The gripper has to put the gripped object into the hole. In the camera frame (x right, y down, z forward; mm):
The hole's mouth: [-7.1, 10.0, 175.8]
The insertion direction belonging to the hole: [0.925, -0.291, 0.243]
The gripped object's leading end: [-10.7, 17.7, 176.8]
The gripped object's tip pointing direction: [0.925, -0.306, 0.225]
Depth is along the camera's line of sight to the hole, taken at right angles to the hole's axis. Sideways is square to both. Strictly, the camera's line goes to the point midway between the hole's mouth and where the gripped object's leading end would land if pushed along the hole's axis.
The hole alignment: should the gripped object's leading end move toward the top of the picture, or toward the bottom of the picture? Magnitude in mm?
6 mm up
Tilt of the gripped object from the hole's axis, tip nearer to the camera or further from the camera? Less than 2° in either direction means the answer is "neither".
neither
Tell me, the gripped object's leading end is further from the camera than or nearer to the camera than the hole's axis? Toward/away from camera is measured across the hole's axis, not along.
further
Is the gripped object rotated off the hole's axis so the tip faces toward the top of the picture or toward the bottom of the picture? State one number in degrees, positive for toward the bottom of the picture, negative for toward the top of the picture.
-1
